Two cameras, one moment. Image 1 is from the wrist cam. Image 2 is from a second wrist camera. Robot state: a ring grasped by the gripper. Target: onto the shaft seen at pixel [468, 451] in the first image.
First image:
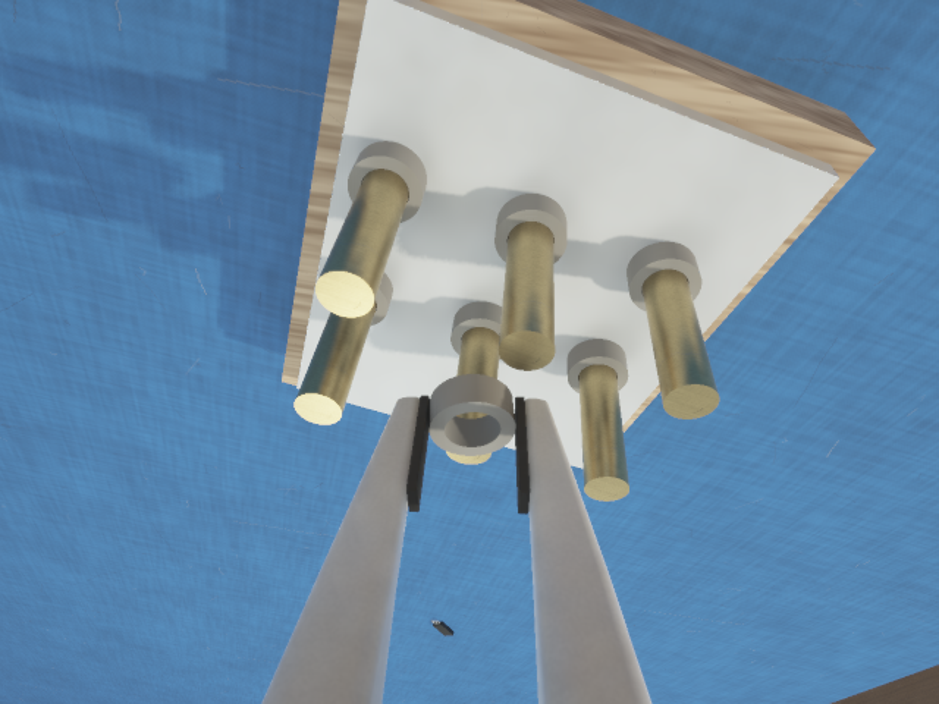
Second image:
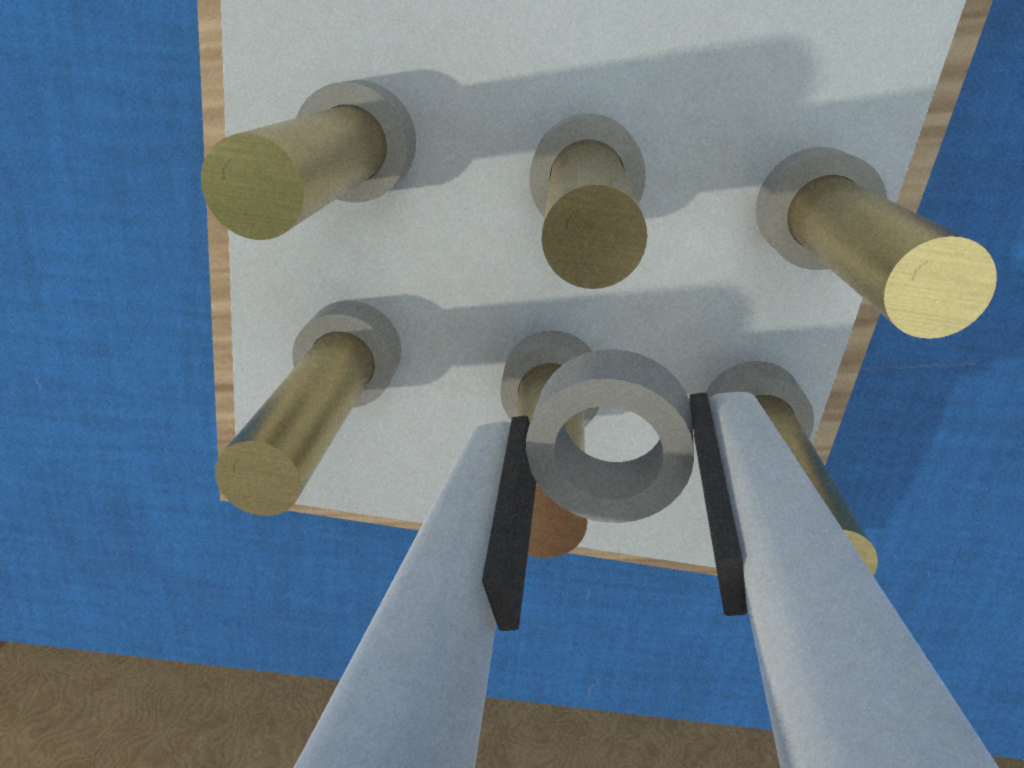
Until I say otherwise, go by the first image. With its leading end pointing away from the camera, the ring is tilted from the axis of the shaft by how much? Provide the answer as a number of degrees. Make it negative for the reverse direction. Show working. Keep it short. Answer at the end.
Leading end at (471,401)
10 mm back along its center line: (472,431)
If it were straight, that would be at (467,432)
The difference has a component of 0.4 px towards the camera
At about 2.44 px/mm, that's 0.4 / 2.44 = 0.2 mm
Its rear end leans asin(0.2 / 10) = 1° that way, so its leading end points away from the camera
=> 1
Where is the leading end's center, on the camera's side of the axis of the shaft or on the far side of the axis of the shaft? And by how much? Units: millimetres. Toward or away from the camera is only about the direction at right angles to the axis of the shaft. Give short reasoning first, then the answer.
The first image: leading end at (471,401), shaft at (468,451)
The second image: leading end at (613,419), shaft at (594,238)
Let g be the gap along the axis, d the offset away from the first image's camera, and s the offset to the right in the first image
s ≈ -0.8 mm
In the first image it looks -12.8 mm out along the axis: 0.81 g + 0.58 d = -12.8
In the second image it looks 25.2 mm out along the axis: 0.24 g - 0.97 d - 0.04 s = 25.2
Solving: g = 2.4 mm, d = -25.4 mm
=> 25.4 mm to the camera's side
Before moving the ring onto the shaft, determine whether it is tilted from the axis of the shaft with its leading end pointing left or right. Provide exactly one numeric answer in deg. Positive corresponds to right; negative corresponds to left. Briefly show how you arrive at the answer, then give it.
Leading end at (471,401)
10 mm back along its center line: (472,431)
If it were straight, that would be at (467,432)
The difference has a component of 5.0 px right
At about 4.0 px/mm, that's 5.0 / 4.0 = 1.2 mm
Its rear end leans asin(1.2 / 10) = 7° that way, so its leading end points left
=> -7
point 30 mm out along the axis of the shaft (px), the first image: (457,545)
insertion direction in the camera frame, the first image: [0.09, -0.70, 0.71]
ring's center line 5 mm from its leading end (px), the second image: (610,437)
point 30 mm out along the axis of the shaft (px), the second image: (602,314)
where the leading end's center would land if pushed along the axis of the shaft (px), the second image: (612,411)
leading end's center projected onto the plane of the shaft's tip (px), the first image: (472,394)
